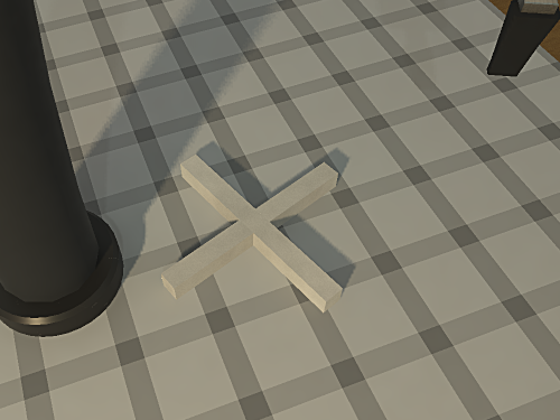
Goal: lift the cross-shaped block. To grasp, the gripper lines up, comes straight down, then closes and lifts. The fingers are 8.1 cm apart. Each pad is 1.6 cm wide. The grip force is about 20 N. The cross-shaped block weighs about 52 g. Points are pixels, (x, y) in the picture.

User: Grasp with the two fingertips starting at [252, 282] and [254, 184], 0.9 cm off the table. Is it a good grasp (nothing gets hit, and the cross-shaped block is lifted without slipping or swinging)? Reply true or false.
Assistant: true
